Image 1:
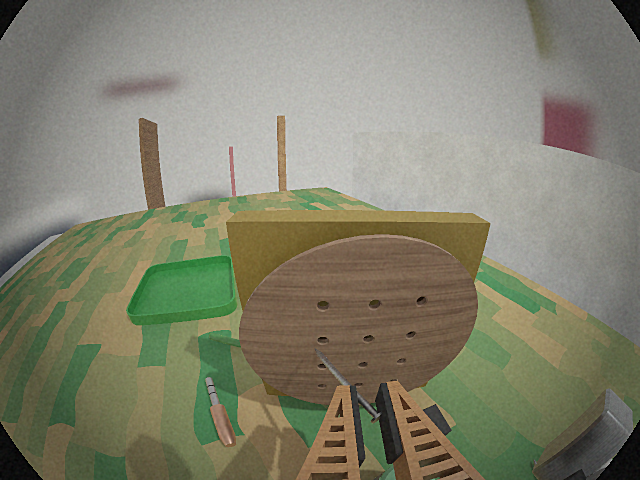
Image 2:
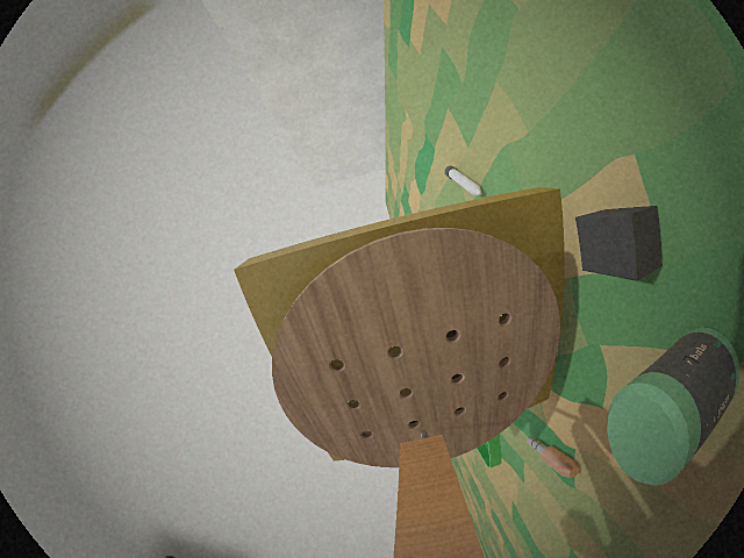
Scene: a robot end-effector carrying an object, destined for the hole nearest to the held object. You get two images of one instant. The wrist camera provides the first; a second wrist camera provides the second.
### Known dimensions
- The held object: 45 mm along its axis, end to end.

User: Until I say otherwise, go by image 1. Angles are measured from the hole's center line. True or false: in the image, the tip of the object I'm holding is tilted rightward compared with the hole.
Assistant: False

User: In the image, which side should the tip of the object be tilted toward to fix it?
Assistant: Right

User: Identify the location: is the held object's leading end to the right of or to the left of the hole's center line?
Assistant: left

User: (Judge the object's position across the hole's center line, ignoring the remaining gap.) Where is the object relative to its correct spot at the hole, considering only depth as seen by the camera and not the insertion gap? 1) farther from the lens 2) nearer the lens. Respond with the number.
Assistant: 1

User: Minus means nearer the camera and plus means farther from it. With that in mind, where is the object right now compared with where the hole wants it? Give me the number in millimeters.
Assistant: +3.4 mm
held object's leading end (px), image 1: (314, 348)
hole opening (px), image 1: (322, 341)
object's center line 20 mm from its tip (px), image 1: (339, 377)
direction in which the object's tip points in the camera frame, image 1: [-0.53, -0.30, 0.79]
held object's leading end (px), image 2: (423, 430)
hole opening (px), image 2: (413, 424)
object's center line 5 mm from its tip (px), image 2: (424, 434)
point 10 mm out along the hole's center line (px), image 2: (417, 441)
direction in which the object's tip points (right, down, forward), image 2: [0.09, 0.24, 0.97]
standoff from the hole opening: 1.9 mm
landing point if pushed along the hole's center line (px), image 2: (422, 427)
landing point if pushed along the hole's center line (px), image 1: (314, 345)

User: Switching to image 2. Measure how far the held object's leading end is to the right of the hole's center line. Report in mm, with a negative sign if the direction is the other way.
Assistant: 3.4

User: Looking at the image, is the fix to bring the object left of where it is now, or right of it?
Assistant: The fix is to bring it left.
